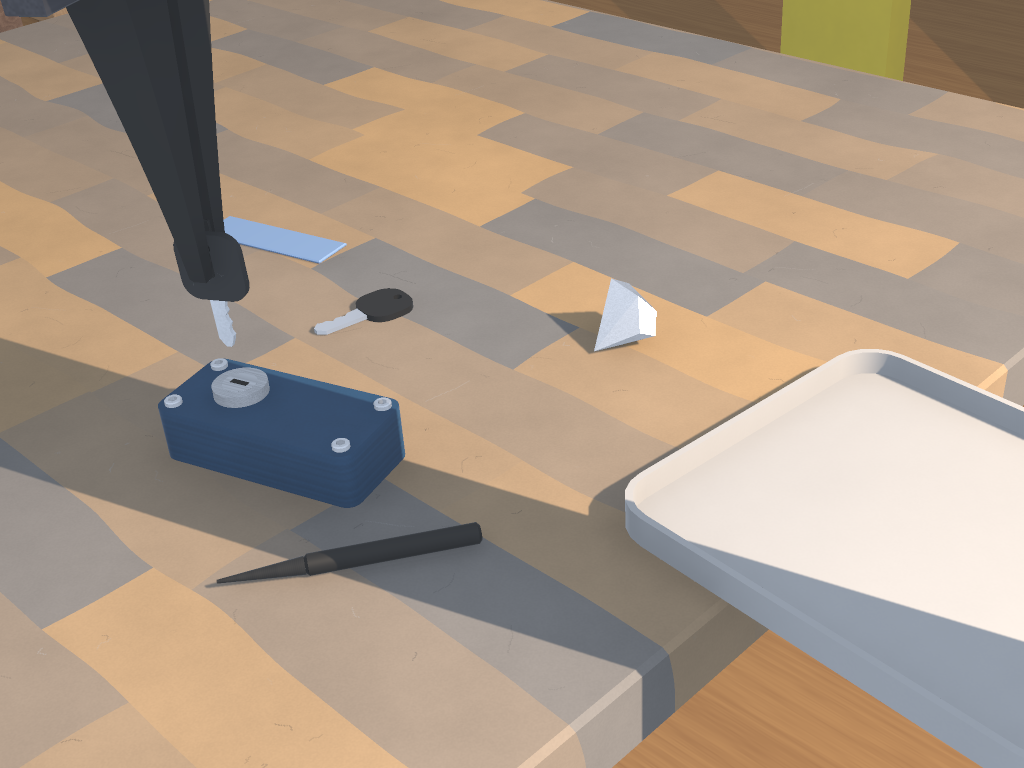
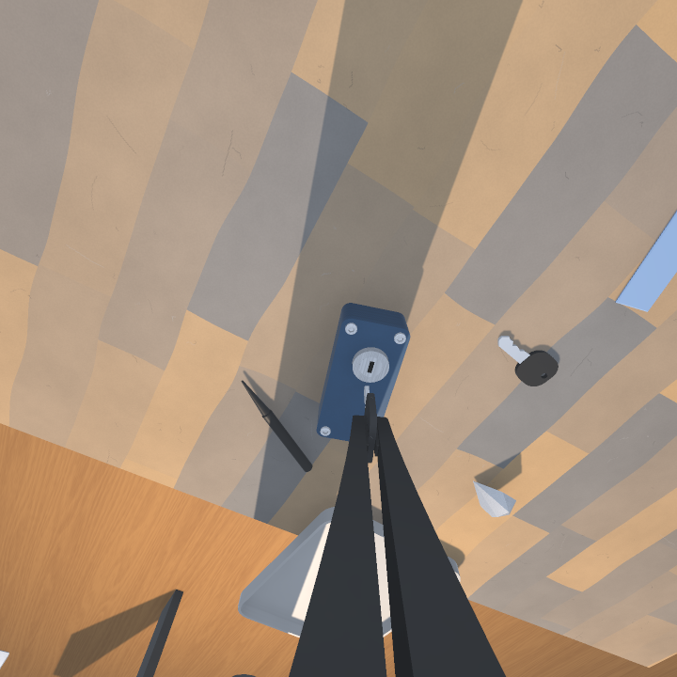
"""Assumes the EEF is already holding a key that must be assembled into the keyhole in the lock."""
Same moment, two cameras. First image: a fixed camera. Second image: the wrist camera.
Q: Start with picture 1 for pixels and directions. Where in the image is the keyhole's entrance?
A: [239, 382]

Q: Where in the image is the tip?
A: [230, 345]

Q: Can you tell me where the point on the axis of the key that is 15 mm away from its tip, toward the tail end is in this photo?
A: [221, 307]

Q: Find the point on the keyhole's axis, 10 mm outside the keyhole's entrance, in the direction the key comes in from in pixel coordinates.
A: [234, 358]

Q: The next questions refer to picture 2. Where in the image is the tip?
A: [366, 388]

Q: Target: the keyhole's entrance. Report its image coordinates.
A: [370, 367]

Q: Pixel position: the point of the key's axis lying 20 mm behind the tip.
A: [368, 412]

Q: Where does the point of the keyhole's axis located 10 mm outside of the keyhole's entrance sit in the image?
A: [371, 377]

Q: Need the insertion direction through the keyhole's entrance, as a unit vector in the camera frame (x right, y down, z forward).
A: [0.02, -0.47, 0.88]

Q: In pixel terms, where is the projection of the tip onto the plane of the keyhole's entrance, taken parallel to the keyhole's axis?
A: [364, 369]

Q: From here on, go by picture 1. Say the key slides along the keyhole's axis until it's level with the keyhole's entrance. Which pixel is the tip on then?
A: [239, 387]

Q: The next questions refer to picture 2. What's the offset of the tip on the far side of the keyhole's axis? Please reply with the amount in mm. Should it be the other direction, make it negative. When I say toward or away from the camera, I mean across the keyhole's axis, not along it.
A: 1

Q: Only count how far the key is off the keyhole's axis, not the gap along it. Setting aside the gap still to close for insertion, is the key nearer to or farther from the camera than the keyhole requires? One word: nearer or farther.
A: farther

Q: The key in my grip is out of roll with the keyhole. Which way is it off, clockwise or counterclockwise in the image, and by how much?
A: Counterclockwise, by 8.0°.

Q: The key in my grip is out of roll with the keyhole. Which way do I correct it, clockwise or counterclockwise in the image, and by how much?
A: Clockwise, by 8.0°.

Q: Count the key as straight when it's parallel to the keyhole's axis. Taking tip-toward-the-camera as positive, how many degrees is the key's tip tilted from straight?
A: -2.2 degrees

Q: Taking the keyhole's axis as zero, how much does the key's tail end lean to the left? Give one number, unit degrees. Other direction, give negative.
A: -0.3

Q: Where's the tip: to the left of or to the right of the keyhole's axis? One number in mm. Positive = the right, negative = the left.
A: -3

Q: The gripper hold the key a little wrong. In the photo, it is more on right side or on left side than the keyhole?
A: Left side

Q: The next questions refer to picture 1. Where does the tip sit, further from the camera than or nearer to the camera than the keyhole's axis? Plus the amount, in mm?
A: 4 mm nearer

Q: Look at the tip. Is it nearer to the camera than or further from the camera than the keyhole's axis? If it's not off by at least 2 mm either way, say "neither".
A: Nearer

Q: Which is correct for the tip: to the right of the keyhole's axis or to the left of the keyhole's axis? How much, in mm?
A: 0 mm
